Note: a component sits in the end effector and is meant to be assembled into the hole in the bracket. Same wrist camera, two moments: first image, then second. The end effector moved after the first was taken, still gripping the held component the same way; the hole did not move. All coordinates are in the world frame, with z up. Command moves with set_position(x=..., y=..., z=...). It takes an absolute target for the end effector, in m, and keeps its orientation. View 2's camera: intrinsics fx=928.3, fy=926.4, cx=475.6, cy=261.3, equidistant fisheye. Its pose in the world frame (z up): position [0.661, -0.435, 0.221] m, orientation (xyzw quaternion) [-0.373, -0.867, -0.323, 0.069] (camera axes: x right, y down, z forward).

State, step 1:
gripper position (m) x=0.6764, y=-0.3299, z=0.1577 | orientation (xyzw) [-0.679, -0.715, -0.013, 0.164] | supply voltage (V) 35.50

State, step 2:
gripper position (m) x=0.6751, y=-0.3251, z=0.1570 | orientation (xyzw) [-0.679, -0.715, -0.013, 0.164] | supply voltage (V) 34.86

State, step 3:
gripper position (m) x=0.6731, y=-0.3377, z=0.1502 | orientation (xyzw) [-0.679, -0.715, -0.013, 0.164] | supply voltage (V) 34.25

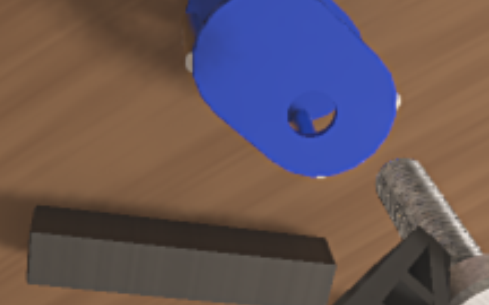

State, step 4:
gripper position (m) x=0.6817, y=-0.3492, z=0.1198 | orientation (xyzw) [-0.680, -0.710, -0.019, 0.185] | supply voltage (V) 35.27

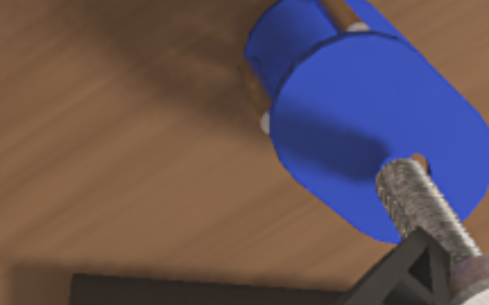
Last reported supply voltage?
35.27 V
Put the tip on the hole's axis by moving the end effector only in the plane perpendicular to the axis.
set_position(x=0.6813, y=-0.3464, z=0.1198)
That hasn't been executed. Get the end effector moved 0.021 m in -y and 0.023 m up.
set_position(x=0.6817, y=-0.3702, z=0.1428)
